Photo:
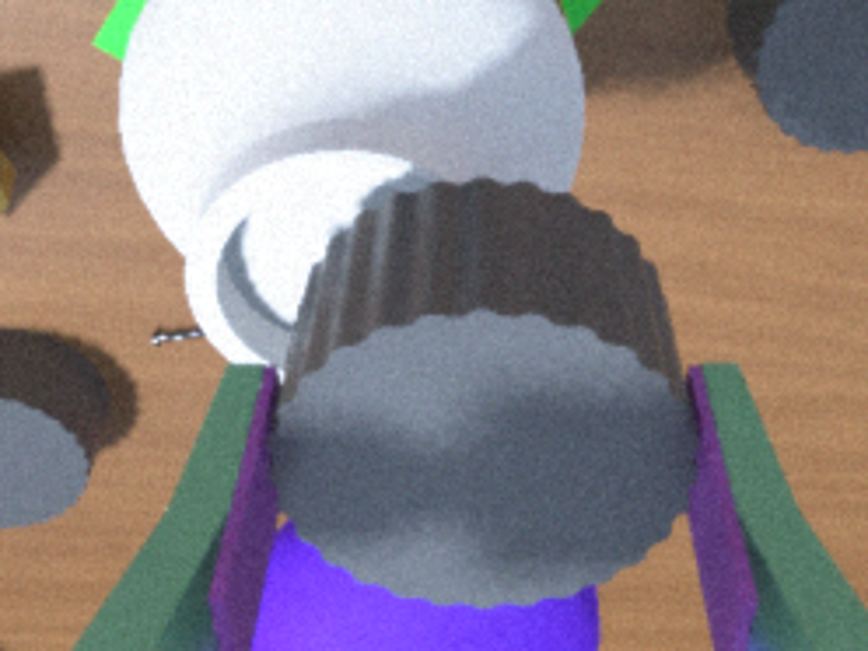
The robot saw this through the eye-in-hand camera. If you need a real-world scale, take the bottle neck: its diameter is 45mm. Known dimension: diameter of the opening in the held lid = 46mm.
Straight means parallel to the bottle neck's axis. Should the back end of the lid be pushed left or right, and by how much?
Right, 4°

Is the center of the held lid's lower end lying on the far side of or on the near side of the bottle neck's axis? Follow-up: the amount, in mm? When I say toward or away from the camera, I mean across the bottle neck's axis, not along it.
far side, 1.2 mm

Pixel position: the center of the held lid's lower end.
(483, 331)

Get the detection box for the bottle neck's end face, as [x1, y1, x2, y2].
[192, 160, 498, 399]

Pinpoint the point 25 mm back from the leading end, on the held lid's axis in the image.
(483, 473)

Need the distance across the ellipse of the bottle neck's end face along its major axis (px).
307 px

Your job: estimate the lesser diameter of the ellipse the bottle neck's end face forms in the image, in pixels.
237 px

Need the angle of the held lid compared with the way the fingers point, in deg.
0°

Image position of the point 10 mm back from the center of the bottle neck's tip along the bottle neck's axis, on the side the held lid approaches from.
(344, 336)

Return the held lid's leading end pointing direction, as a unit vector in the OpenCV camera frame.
[0.00, -0.55, 0.84]

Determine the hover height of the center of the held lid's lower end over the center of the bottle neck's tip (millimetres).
8.4 mm

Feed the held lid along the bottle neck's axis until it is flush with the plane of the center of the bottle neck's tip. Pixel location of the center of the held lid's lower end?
(479, 292)

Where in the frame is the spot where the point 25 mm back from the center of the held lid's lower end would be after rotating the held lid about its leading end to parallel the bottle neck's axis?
(497, 473)
